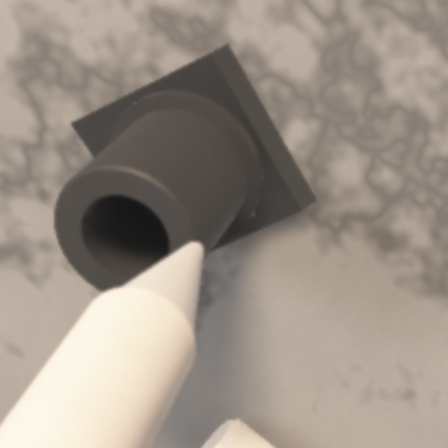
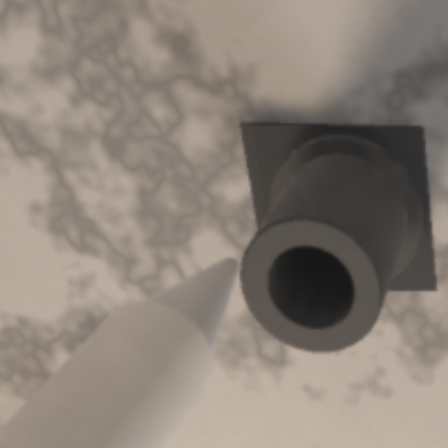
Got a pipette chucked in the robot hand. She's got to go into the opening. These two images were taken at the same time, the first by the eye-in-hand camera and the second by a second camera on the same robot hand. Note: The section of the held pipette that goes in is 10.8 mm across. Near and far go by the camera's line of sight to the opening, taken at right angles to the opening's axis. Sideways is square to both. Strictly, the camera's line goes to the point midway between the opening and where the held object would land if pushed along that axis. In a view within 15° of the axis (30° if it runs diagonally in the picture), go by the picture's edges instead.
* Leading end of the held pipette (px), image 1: [195, 250]
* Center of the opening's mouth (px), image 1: [125, 237]
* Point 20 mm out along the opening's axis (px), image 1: [72, 297]
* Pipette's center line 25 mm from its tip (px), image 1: [146, 328]
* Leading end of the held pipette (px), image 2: [230, 265]
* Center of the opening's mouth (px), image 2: [311, 288]
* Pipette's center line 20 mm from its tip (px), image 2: [180, 326]
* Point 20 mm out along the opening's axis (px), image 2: [280, 352]
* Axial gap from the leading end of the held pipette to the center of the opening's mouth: 3.3 mm
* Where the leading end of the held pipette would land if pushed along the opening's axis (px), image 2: [236, 255]
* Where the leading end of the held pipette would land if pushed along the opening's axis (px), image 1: [202, 241]
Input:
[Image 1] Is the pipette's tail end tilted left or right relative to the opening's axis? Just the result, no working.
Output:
Right
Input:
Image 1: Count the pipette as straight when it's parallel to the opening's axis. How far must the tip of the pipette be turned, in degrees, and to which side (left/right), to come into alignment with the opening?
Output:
3 degrees, right
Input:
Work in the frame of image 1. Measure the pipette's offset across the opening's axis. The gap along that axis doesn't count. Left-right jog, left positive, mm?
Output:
10.0 mm
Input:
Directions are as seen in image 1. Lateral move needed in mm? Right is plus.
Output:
-10.0 mm
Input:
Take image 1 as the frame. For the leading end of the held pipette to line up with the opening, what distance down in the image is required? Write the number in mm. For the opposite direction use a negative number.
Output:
-0.5
